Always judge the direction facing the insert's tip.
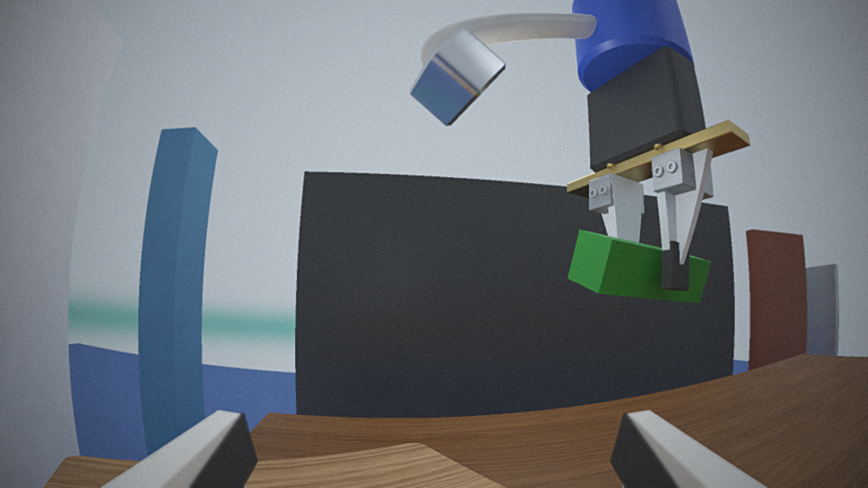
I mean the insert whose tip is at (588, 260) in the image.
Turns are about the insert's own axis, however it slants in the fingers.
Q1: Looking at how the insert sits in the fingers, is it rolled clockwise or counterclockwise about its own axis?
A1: clockwise
